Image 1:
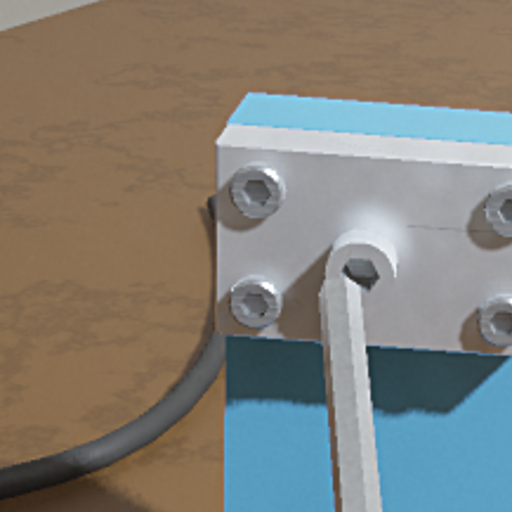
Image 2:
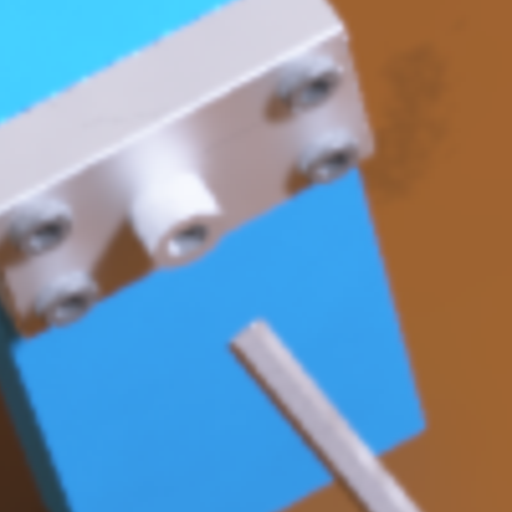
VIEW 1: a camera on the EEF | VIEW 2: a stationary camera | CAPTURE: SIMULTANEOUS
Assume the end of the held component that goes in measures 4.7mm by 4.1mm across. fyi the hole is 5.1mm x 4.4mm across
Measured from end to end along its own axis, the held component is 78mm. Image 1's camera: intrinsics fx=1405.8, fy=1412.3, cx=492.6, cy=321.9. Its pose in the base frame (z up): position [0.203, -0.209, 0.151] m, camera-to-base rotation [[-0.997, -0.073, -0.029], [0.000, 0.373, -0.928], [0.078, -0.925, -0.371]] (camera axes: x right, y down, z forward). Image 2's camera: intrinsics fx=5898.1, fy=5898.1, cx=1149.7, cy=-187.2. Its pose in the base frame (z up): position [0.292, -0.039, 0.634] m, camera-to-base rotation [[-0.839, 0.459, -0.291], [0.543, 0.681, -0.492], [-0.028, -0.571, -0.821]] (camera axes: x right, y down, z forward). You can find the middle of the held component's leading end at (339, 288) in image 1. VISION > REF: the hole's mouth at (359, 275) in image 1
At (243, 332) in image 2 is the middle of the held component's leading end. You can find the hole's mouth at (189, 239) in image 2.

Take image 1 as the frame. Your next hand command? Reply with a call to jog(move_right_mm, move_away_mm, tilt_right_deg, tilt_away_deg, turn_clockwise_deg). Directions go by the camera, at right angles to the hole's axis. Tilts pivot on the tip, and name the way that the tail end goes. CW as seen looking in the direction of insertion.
jog(2.0, 3.7, -15, -23, 15)
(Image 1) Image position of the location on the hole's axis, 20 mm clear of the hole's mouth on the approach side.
(343, 336)
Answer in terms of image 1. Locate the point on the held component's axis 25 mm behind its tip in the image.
(354, 463)
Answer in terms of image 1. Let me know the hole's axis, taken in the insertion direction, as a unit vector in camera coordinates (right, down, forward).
[0.00, -0.37, 0.93]
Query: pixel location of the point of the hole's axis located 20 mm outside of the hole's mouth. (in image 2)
(277, 374)
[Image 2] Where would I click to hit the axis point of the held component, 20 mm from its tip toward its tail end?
(362, 478)
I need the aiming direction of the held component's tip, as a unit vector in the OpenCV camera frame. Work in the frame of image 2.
[-0.64, -0.77, 0.05]
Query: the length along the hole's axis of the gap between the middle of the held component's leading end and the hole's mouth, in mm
16 mm
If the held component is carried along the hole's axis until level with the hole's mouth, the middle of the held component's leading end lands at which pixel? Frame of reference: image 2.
(174, 225)
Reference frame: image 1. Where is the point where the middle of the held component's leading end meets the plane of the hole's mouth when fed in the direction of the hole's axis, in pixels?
(351, 244)
